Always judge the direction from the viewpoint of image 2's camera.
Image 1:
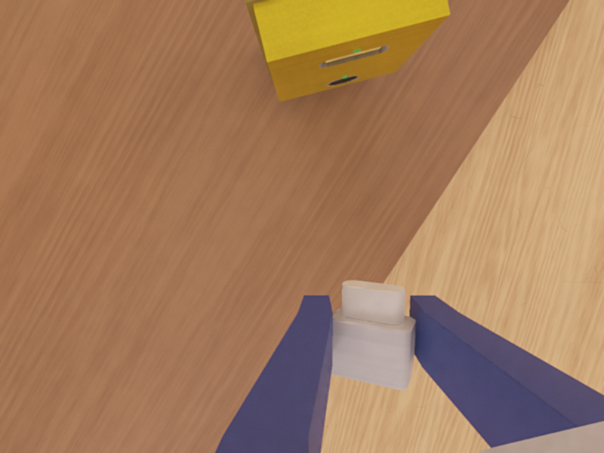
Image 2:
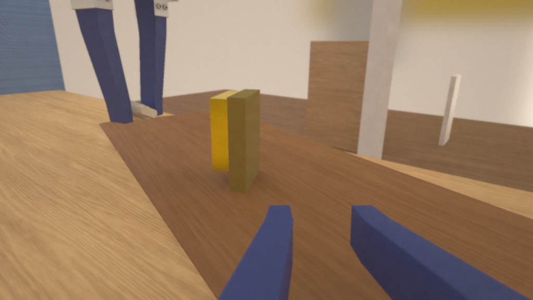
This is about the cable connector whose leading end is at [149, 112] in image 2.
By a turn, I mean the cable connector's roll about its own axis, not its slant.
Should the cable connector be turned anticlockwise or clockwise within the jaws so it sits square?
anticlockwise
